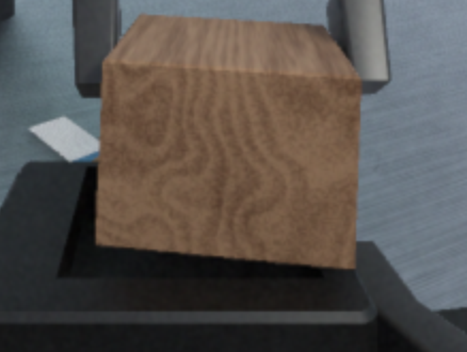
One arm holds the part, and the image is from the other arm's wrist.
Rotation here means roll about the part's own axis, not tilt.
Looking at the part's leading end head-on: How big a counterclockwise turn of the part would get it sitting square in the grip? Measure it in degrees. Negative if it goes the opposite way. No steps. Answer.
-6
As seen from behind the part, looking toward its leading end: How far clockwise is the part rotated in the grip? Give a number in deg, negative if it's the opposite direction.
6
